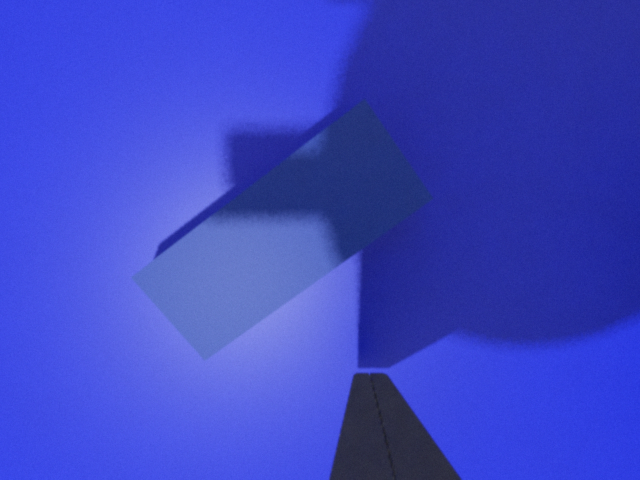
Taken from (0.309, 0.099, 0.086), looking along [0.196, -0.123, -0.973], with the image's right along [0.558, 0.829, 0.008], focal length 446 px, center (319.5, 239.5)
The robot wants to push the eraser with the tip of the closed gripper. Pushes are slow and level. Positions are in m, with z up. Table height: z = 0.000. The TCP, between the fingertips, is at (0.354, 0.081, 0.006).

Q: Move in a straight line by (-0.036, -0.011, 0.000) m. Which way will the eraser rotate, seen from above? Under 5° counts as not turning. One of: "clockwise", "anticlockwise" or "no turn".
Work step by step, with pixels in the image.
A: The push goes from (369, 382) to (216, 268).
In the image, it goes mostly left.
The center of mass is at (281, 231).
The push's line passes below the center of mass.
Pushing left, below the center of mass, turns it clockwise.
Answer: clockwise

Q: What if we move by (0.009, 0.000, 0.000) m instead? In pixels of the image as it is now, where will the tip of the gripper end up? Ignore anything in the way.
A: (394, 416)

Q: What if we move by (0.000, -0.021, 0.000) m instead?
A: (282, 433)

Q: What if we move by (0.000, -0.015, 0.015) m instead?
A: (306, 472)

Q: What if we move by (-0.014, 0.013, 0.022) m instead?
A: (414, 344)

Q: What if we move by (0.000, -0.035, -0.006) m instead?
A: (234, 445)

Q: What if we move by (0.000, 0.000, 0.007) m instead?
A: (373, 403)
